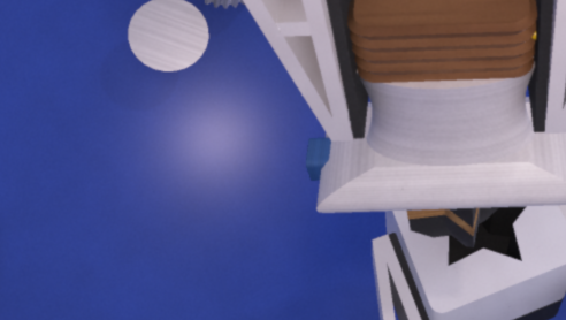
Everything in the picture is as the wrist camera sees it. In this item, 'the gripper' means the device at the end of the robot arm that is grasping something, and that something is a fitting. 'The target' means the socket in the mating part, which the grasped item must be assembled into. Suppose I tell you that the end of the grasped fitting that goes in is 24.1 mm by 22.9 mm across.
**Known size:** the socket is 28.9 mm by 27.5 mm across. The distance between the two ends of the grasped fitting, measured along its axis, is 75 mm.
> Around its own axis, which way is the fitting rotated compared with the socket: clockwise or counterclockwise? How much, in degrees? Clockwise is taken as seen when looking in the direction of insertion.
22 degrees clockwise

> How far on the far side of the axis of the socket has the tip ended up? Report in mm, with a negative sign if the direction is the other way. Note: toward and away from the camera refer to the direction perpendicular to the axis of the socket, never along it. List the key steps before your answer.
Tip at [456, 221], socket at [480, 216]
Gap along the axis ≈ 2.7 mm
Pushed straight in, it lands at [456, 226]
Its miss has a component of 12.7 px to the near side
Scale that way ≈ 3.69 px/mm
Offset = 12.7 / 3.69 = 3.4 mm
So: -3.4

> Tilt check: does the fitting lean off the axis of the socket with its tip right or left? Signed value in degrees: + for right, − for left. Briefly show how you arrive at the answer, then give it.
Tip at [456, 221]
50 mm back along its center line: [447, 94]
If it were straight, that would be at [467, 98]
The difference has a component of 20.1 px left
At about 5.24 px/mm, that's 20.1 / 5.24 = 3.8 mm
Its tail end leans asin(3.8 / 50) = 4° that way, so its tip points right
So: +4

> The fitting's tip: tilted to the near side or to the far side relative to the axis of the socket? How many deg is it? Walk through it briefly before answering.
If it were straight, the fitting would be seen about 27° from end-on
It's seen about 28° from end-on
Its tail end leans 28 - 27 = 1° to the far side, so its tip points to the near side
So: 1 degree to the near side
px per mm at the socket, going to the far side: 3.6
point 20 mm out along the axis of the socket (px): [485, 175]
